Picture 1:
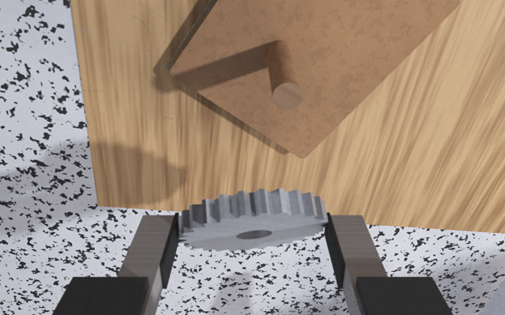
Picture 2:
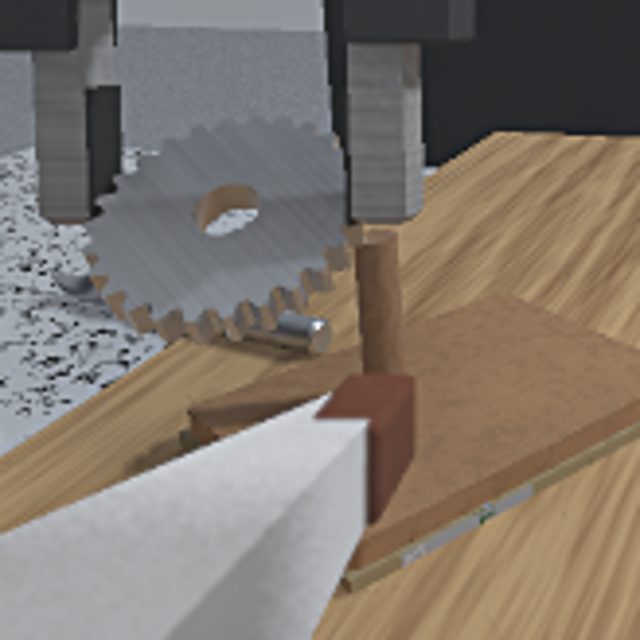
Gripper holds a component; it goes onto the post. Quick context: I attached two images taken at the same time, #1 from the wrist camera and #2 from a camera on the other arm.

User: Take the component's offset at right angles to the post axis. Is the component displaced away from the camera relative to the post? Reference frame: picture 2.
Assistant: No
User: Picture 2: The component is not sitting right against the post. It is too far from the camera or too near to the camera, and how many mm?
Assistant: Too near to the camera, by 31.6 mm.
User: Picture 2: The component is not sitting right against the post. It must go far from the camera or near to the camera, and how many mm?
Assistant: Far from the camera, by 31.6 mm.
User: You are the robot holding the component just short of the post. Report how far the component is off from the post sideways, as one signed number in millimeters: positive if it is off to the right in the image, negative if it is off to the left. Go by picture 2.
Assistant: -30.0 mm
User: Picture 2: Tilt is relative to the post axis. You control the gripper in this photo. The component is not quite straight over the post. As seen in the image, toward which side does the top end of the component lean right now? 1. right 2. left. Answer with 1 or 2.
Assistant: 2
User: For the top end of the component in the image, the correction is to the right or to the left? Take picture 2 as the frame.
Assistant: right
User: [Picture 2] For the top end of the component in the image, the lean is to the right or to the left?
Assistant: left
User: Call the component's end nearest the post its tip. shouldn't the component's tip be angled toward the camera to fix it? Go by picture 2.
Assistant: yes
